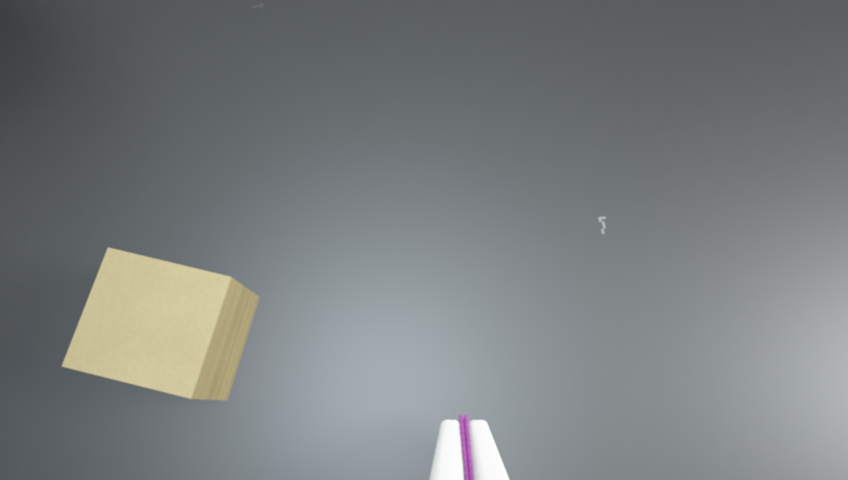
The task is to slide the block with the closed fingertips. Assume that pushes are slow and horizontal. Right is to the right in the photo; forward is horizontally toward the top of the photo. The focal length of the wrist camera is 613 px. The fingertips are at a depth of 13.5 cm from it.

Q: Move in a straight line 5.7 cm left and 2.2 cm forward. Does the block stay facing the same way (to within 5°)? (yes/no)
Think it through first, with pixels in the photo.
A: The push goes from (461, 444) to (210, 342).
In the photo, it goes mostly left.
The center of mass is at (170, 328). Projected to the push's height, it's at (180, 331).
The push's line passes through the center of mass.
Pushing left, through the center of mass, slides it with almost no turn.
Answer: yes
